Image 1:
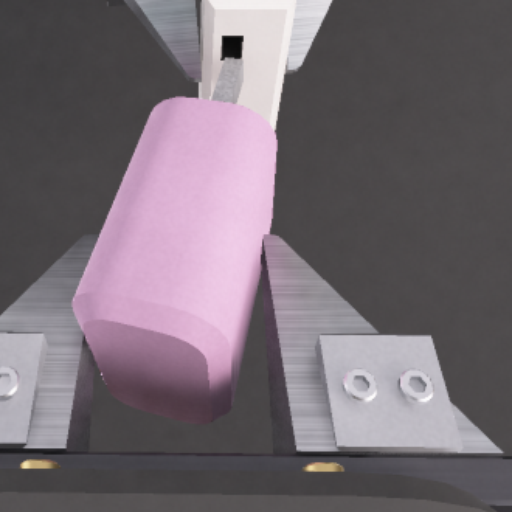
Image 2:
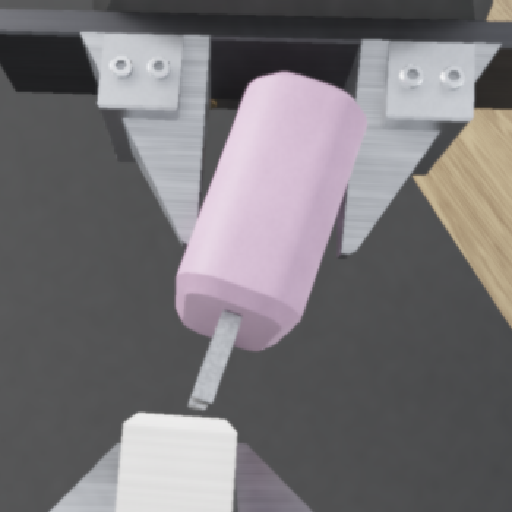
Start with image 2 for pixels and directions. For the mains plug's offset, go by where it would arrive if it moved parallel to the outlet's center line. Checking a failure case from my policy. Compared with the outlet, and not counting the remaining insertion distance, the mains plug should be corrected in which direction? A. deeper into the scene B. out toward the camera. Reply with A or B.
B
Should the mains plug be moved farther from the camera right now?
No
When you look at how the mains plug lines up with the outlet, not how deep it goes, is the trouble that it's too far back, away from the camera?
Yes
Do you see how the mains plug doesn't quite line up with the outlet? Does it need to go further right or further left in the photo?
It needs to go further right.
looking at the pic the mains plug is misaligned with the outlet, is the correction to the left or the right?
to the right
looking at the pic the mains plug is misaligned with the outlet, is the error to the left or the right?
to the left
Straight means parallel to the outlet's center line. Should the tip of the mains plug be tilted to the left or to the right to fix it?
The tip should be tilted to the right.
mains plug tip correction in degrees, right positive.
15
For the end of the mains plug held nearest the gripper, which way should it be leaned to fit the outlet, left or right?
left
